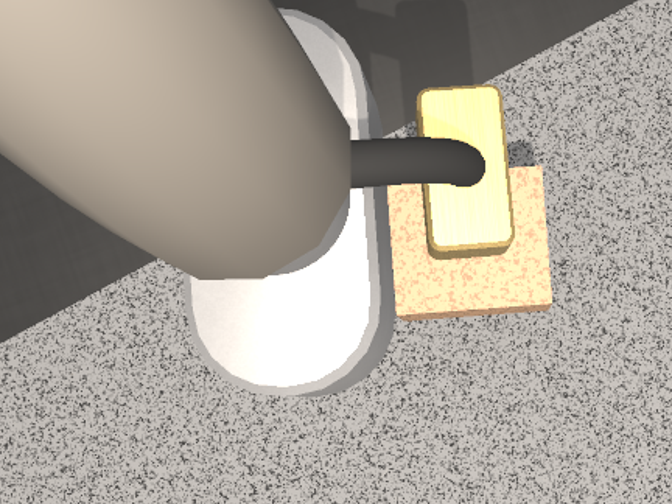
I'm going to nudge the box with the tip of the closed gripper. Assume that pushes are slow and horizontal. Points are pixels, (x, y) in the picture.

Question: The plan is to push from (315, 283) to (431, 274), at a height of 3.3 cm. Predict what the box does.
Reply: It slides, and turns counterclockwise by about 10° (seen from above).
